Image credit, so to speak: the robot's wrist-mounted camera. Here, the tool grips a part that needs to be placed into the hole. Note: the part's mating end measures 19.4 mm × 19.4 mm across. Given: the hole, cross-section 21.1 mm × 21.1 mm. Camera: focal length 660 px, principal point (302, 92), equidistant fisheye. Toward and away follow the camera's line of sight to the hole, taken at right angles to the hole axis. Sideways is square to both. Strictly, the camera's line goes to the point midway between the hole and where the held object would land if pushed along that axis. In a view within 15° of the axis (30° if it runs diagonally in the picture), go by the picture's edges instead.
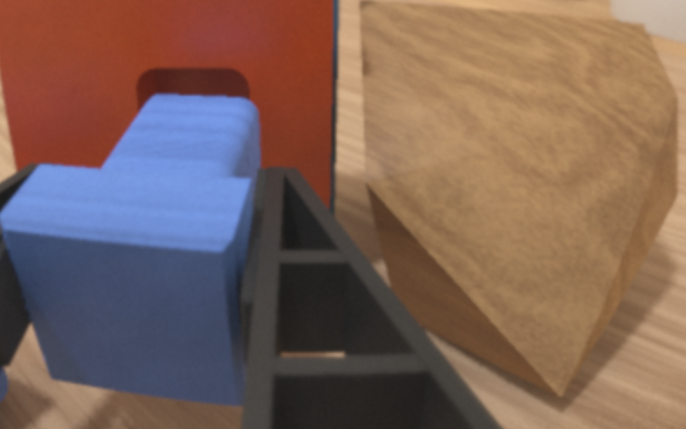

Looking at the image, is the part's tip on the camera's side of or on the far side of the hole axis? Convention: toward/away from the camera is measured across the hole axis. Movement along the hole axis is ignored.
Camera's side
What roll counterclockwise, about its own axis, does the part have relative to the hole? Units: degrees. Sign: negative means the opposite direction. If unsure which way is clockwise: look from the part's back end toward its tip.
0
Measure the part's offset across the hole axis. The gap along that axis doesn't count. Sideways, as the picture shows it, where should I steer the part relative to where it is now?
Further left
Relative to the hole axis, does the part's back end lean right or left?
Left
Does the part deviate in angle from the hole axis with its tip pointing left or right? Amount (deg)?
Right, 4°
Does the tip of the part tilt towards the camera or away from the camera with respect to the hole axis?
Towards
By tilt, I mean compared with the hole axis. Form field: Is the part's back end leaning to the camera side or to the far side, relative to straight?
The back end leans 5° to the far side.
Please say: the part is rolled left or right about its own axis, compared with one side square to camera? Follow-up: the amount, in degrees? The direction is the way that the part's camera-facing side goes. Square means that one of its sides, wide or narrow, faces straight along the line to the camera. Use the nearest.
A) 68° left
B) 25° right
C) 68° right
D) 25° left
D
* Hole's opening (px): (194, 121)
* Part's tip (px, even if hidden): (204, 147)
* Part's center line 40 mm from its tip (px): (132, 307)
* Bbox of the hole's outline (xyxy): [134, 67, 252, 172]
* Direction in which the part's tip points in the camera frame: [0.09, -0.41, 0.91]
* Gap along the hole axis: 1.11 cm
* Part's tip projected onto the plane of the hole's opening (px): (212, 121)
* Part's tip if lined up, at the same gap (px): (184, 147)
